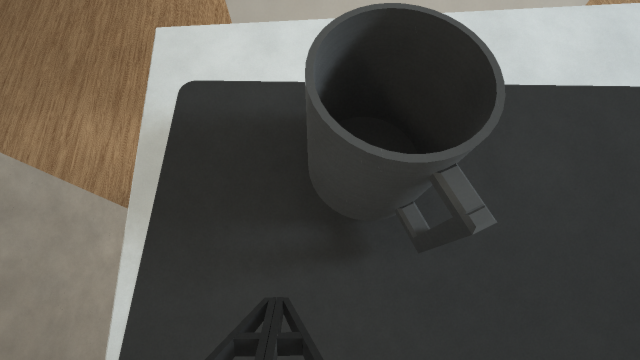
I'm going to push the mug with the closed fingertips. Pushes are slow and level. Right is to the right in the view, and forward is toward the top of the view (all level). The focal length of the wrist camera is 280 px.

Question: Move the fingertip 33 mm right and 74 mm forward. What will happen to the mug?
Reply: It slides, and turns clockwise by about 10° (seen from above).

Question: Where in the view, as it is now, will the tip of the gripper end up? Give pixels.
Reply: (360, 122)

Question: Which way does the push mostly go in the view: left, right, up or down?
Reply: up

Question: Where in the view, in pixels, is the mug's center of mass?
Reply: (382, 145)

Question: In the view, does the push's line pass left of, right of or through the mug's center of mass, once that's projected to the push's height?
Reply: Left of it
